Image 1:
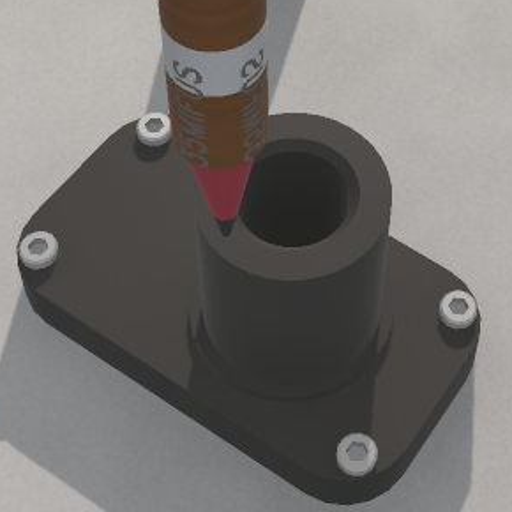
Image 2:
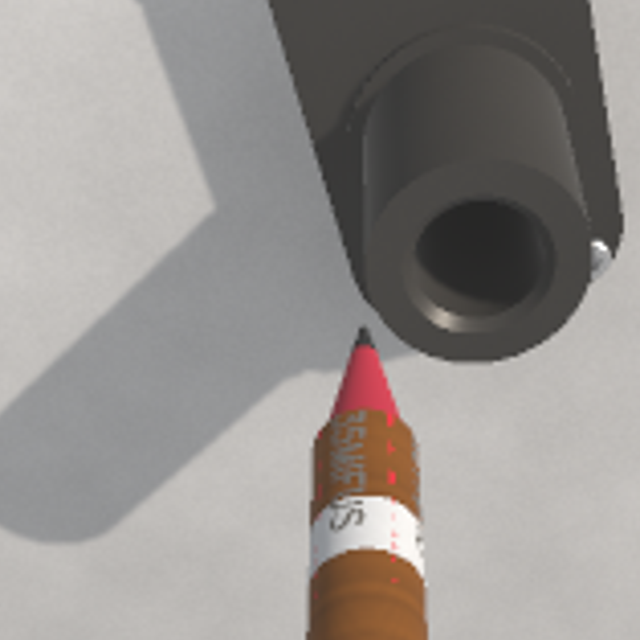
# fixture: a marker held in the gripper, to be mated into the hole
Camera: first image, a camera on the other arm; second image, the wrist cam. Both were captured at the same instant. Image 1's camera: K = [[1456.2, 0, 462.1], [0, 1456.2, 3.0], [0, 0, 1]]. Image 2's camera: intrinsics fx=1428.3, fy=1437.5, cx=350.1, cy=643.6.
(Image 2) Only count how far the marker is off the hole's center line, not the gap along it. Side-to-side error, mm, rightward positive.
-13.9 mm

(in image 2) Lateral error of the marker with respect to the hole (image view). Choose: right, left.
Left

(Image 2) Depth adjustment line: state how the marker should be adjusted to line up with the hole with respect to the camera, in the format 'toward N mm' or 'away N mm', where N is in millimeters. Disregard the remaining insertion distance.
toward 2.1 mm

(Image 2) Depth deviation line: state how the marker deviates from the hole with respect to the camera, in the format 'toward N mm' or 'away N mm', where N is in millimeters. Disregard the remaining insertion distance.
away 2.1 mm
